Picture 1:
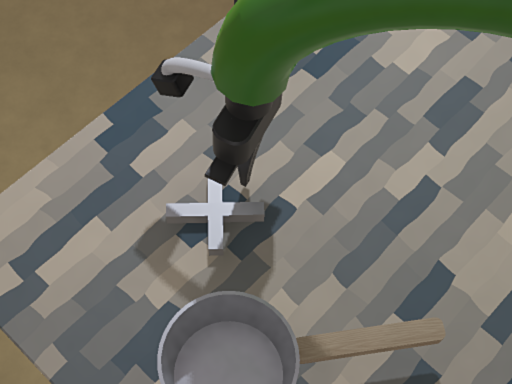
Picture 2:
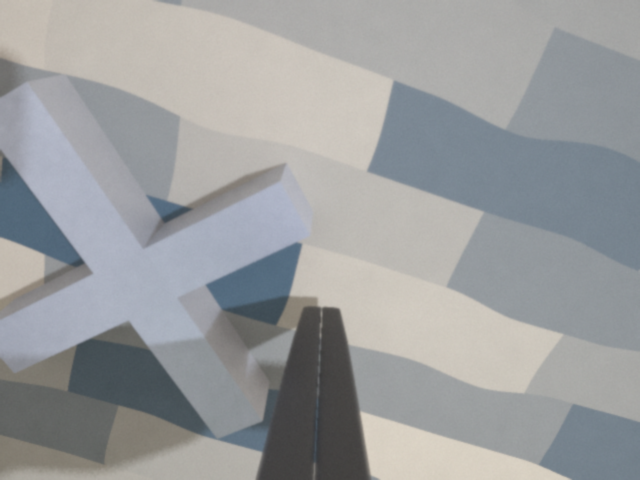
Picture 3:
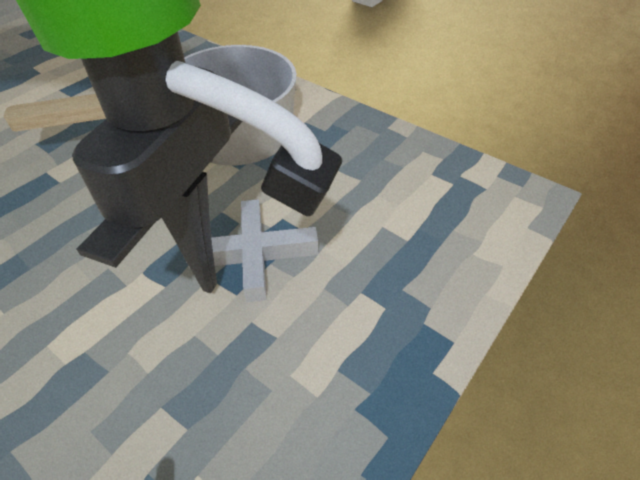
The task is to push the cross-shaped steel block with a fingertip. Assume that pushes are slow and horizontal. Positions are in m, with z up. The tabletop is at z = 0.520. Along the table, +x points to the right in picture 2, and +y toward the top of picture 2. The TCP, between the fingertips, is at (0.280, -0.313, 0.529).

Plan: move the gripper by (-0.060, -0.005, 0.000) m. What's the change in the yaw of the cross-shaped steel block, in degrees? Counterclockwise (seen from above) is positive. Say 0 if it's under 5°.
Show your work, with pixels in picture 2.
The push goes from (321, 315) to (112, 328).
In picture 2, it goes mostly left.
The center of mass is at (147, 270).
The push's line passes below the center of mass.
Pushing left, below the center of mass, turns it clockwise.
Answer: -34
